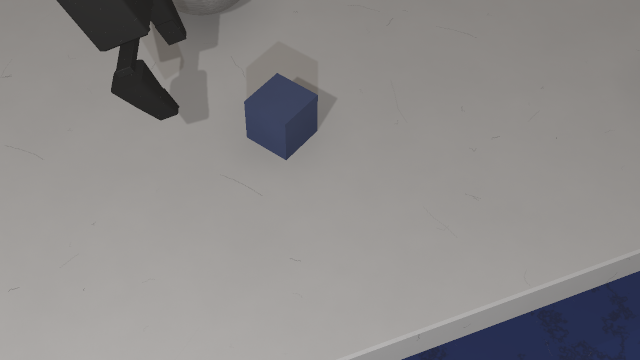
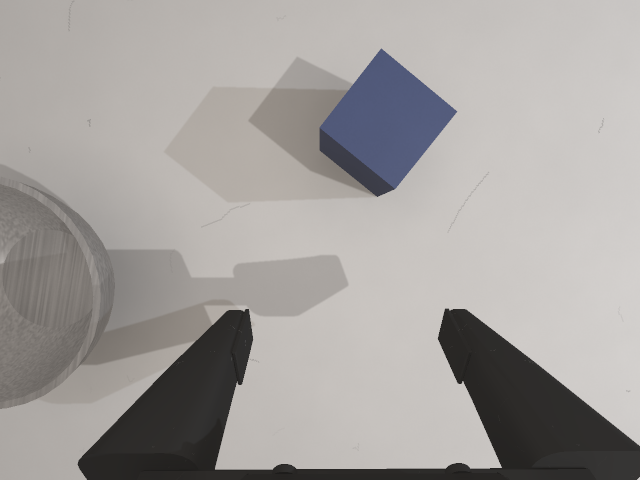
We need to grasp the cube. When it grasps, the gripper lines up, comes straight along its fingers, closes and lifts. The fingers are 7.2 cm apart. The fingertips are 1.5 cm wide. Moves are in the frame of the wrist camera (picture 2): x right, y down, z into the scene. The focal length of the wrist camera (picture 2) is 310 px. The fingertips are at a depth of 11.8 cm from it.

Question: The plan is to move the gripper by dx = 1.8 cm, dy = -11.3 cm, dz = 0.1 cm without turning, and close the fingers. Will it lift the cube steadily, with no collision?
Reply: No

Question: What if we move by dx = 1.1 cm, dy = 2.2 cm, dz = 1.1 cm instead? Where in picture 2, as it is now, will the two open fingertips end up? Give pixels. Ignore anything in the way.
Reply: (284, 371) and (457, 370)

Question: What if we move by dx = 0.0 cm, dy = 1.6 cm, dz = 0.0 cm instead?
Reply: (251, 367) and (440, 366)
